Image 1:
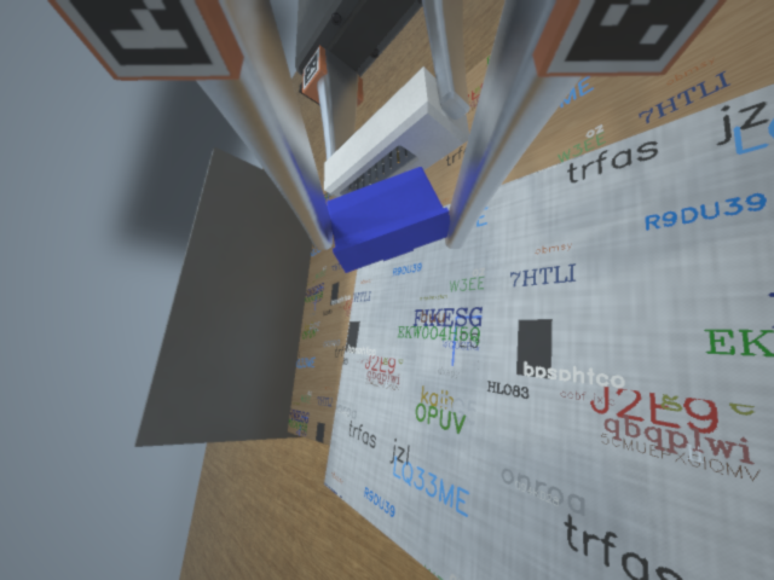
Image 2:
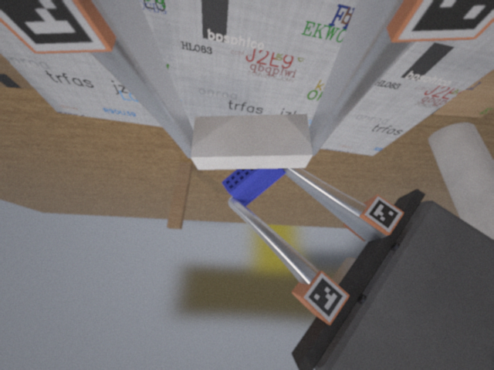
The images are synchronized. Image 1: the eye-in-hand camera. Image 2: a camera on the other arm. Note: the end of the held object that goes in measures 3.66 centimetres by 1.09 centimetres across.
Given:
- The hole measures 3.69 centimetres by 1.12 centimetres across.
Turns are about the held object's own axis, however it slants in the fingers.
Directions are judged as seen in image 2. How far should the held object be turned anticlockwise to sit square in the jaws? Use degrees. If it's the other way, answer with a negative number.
+14
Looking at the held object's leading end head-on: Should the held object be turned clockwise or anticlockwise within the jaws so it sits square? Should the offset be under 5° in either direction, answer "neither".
anticlockwise
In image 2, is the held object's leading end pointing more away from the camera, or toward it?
toward
